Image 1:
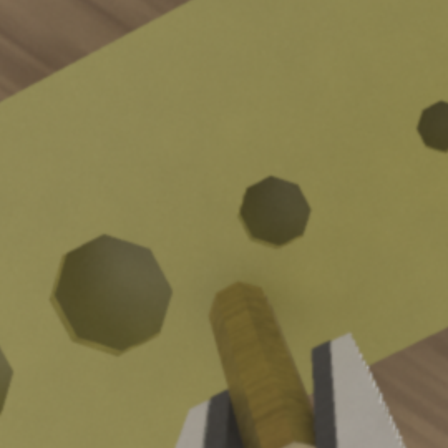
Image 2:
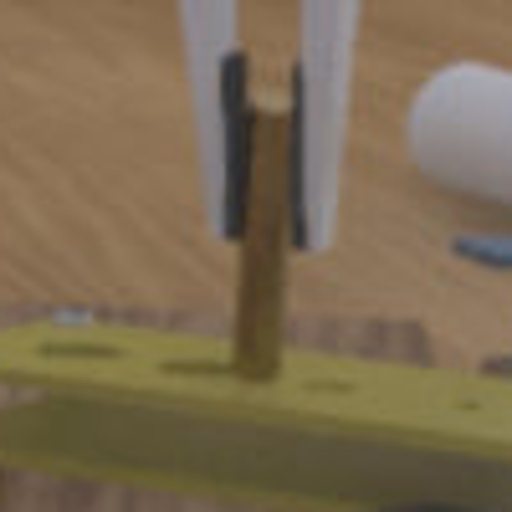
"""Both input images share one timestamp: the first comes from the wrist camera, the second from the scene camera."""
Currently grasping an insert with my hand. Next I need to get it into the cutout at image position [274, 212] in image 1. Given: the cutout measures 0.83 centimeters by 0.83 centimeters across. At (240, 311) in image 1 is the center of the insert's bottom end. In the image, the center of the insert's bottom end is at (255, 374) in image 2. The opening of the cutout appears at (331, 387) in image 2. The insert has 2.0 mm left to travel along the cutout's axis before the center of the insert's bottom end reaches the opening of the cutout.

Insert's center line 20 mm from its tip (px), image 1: (262, 376)
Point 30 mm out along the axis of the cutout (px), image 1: (249, 255)
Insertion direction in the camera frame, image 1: [0.05, -0.18, 0.98]
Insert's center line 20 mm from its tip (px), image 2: (264, 254)
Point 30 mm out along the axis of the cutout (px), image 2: (344, 193)
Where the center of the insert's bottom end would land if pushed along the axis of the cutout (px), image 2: (254, 387)
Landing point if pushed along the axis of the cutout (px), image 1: (242, 308)

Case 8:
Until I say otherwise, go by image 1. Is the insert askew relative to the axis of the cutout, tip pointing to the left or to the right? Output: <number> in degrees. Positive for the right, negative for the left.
-12

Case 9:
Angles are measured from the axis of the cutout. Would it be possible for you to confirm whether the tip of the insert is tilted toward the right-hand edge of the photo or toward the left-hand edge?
It is tilted toward the left-hand edge.

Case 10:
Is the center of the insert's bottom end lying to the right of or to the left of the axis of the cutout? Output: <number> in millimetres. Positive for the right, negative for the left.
-3.9

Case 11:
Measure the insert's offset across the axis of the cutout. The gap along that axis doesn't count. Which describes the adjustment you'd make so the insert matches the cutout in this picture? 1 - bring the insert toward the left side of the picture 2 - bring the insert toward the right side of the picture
2

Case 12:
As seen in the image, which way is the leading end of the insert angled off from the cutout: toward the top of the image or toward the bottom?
top

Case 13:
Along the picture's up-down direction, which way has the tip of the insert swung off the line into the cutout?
Upward

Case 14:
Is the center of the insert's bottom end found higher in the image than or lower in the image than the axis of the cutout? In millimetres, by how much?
11.7 mm lower
